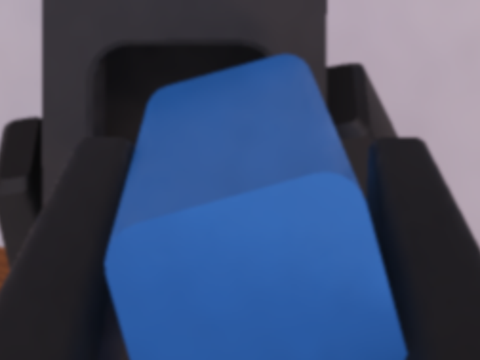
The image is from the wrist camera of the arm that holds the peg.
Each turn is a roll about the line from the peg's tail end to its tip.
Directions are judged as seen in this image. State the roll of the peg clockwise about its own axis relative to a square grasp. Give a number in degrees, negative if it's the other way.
-15.5
